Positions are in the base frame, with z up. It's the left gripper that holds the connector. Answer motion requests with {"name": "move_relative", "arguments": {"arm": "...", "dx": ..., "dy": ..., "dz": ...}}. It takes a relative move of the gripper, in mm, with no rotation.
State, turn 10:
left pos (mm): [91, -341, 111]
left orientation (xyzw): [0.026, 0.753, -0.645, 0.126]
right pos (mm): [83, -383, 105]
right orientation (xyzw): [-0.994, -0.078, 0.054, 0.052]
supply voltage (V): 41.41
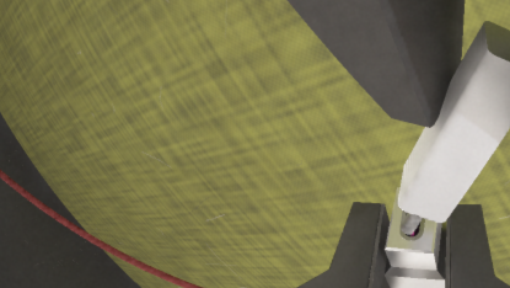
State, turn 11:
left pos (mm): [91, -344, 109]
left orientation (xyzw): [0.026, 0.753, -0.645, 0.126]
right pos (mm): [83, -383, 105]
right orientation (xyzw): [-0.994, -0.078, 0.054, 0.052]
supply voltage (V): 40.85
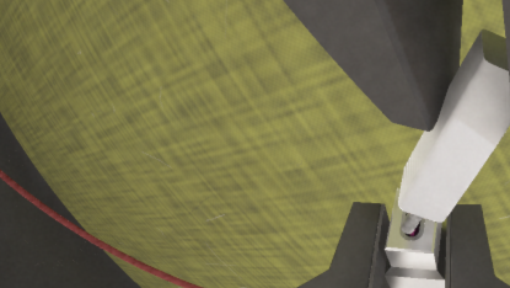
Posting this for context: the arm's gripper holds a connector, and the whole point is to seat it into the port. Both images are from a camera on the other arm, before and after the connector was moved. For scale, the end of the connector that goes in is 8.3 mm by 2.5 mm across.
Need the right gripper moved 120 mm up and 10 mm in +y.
{"name": "move_relative", "arguments": {"arm": "right", "dx": 0, "dy": 10, "dz": 120}}
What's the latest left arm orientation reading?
[0.026, 0.753, -0.645, 0.126]
